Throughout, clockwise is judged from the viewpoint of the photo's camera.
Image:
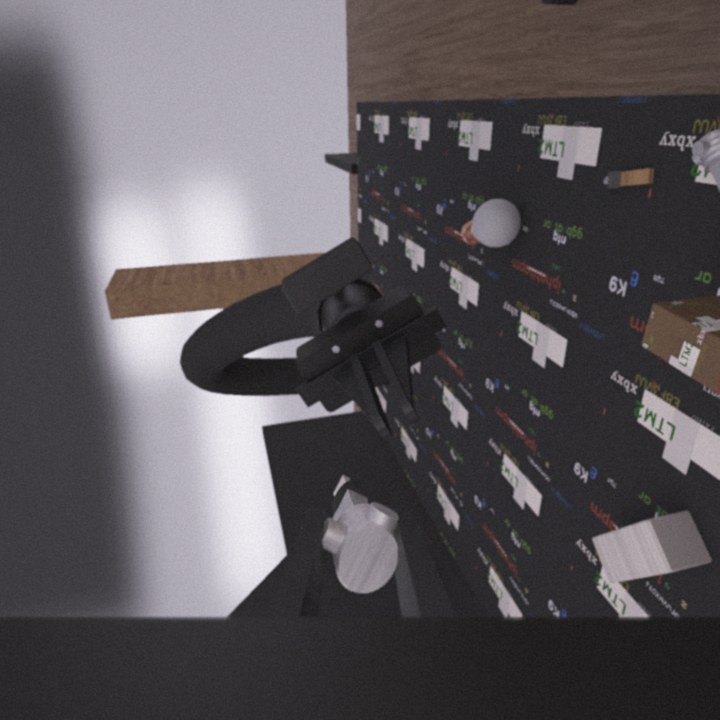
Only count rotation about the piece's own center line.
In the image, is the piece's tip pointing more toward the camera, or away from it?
Away

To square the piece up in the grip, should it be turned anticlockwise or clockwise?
Anticlockwise

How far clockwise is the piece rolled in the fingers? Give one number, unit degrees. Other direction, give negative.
27
